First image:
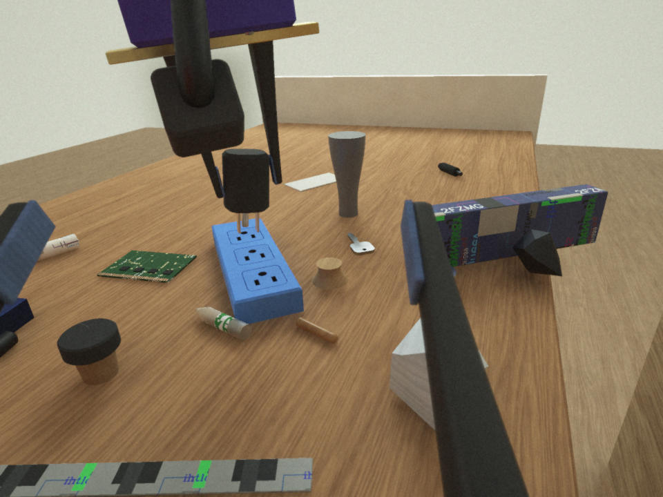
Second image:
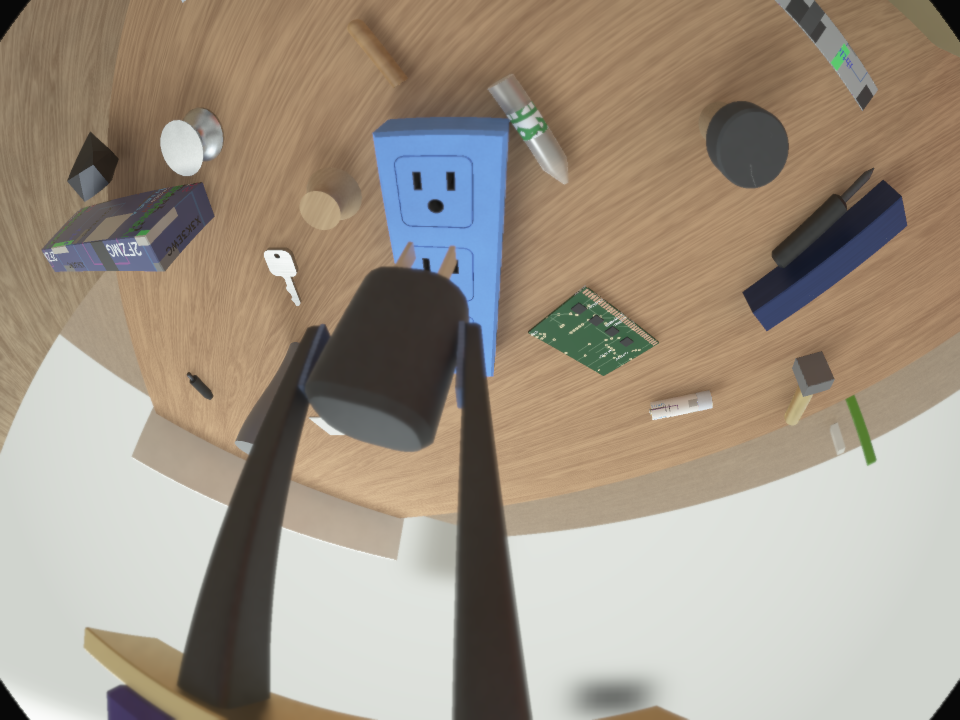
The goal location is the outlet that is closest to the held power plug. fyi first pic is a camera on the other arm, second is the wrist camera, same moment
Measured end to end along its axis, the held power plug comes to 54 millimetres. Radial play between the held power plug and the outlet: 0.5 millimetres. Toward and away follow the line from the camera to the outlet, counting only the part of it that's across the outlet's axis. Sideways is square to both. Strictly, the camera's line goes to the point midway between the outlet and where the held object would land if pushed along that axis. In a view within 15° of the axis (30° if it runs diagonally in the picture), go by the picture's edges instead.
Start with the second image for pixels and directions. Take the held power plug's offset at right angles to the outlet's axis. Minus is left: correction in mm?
-8.6 mm

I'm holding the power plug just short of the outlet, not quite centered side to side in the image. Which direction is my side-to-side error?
Rightward.

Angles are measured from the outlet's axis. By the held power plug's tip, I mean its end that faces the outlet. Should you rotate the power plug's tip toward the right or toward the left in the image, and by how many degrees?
Toward the left, 5°

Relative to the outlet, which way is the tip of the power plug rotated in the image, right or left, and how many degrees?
Right, 5 degrees

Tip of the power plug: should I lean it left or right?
Left.

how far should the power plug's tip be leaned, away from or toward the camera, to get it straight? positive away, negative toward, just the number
+5°

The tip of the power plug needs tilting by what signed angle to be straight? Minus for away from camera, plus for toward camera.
-5°

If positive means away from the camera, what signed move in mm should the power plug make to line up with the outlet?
-1.9 mm

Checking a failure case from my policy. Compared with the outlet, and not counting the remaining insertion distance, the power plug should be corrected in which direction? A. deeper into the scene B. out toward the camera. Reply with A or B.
B
